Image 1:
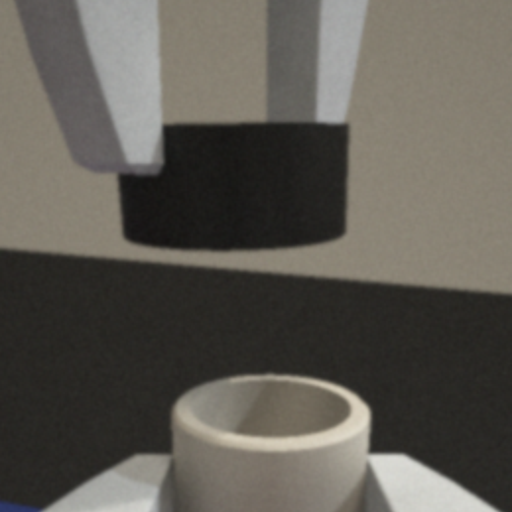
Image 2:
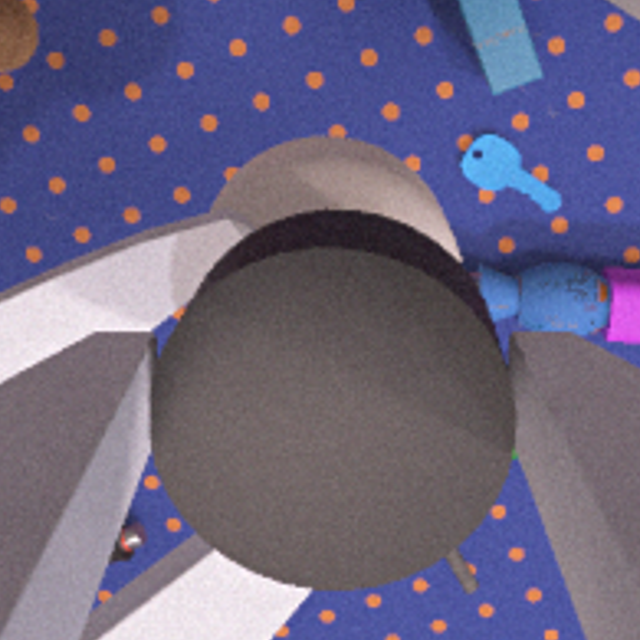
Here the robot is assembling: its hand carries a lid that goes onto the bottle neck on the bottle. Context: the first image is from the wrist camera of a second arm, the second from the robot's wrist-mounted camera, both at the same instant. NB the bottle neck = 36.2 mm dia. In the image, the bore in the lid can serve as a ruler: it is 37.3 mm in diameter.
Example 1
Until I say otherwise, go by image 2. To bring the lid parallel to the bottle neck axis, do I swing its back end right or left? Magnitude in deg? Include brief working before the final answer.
Leading end at [338, 363]
10 mm back along its center line: [334, 395]
If it were straight, that would be at [339, 395]
The difference has a component of 4.4 px left
At about 8.57 px/mm, that's 4.4 / 8.57 = 0.5 mm
Its back end leans asin(0.5 / 10) = 3° that way, so its leading end points right
=> 3° right
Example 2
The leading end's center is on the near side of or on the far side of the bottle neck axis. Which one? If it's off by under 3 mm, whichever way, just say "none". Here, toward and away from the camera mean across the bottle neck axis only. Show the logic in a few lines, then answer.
Image 2: leading end at [338, 363], bottle neck at [323, 355]
Image 1: leading end at [235, 233], bottle neck at [271, 405]
Let g be the gap along the axis, d the offset away from image 2's camera, and s the offset to the right in image 2
s ≈ 2.1 mm
In image 2 it looks 1.0 mm out along the axis: 0.35 g + 0.93 d - 0.02 s = 1.0
In image 1 it looks 31.2 mm out along the axis: 0.93 g - 0.22 d + 0.29 s = 31.2
Solving: g = 30.4 mm, d = -10.3 mm
=> near side
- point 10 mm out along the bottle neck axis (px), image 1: [272, 353]
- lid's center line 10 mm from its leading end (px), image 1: [233, 175]
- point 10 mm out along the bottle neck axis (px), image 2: [323, 379]
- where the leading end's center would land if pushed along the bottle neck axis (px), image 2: [338, 291]
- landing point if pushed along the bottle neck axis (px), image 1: [235, 389]
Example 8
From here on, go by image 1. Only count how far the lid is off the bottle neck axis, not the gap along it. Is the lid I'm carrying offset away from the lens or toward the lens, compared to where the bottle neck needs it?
It's offset away from the lens.
